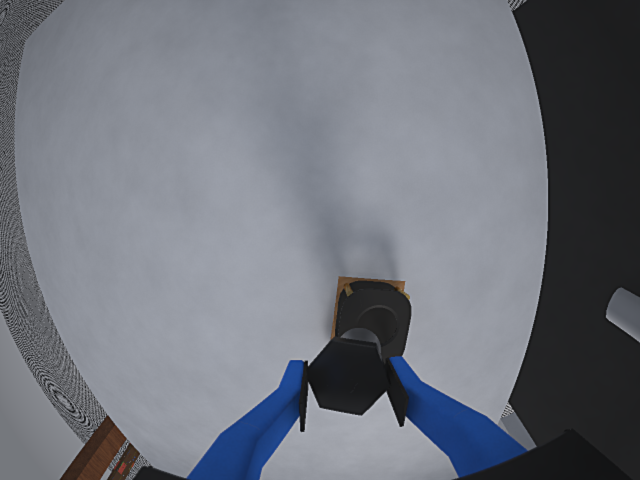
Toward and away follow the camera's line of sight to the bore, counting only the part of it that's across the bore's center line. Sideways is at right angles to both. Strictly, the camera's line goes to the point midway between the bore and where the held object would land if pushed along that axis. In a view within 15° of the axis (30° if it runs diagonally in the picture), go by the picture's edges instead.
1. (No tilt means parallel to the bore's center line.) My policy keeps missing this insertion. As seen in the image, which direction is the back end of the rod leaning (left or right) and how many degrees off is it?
Left, 6.5 degrees
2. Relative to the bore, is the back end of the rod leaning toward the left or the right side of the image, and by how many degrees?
Toward the left side, 6.5 degrees
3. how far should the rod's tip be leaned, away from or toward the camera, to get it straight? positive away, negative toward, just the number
-16.9°
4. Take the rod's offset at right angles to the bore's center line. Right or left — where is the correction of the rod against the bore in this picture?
Right
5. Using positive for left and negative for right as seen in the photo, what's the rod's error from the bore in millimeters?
+19 mm
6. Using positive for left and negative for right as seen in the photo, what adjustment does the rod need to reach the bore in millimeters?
-19 mm
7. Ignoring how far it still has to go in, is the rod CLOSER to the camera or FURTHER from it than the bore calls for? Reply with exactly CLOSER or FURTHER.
FURTHER
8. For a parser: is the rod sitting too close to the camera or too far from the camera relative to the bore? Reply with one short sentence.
It is too far from the camera.
